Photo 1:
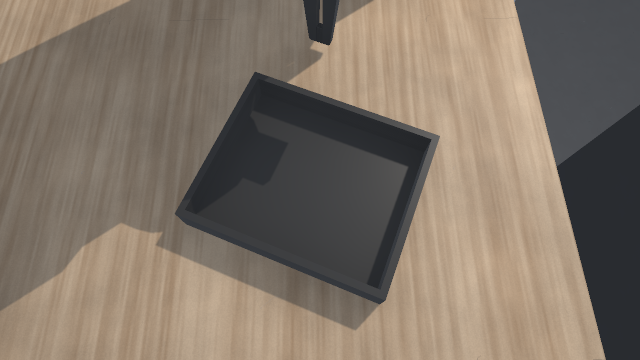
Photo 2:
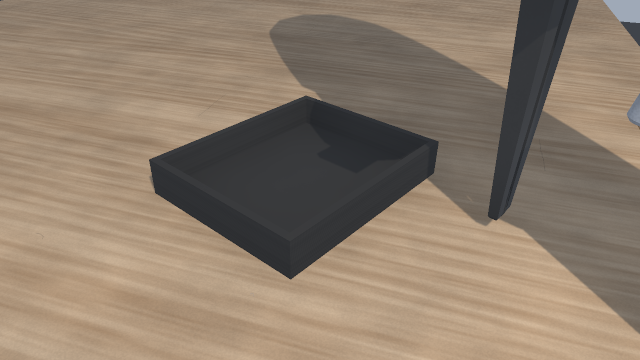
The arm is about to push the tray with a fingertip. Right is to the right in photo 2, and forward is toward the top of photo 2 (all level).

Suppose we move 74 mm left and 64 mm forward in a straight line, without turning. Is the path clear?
No.
